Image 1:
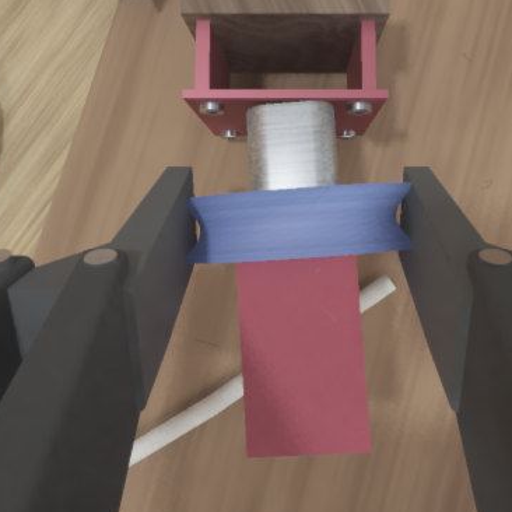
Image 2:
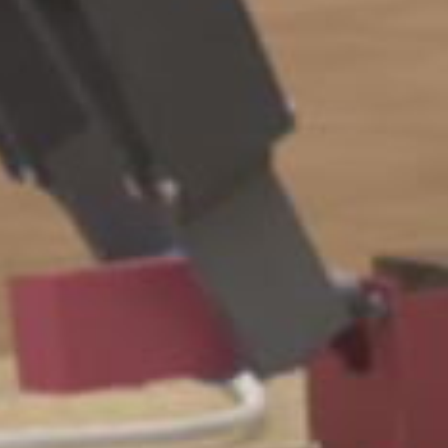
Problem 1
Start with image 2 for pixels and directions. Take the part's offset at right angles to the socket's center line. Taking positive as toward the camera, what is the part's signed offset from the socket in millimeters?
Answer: +0.6 mm
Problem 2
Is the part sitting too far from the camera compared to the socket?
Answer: No
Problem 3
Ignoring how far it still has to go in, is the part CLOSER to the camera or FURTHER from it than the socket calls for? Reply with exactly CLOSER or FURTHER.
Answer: CLOSER
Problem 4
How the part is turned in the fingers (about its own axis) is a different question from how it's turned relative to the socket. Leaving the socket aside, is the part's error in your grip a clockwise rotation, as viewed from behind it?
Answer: No
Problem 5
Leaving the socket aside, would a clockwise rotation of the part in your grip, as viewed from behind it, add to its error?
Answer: No
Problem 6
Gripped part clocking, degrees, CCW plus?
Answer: +4°
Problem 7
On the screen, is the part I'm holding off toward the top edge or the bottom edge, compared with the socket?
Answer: top
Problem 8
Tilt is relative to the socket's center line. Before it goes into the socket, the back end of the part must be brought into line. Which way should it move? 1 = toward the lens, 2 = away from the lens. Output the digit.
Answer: 2
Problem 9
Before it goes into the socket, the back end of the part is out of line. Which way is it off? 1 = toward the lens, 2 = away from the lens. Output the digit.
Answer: 1
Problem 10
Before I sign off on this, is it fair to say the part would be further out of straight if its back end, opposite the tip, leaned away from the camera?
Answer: No
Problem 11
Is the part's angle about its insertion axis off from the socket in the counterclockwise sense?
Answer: Yes.
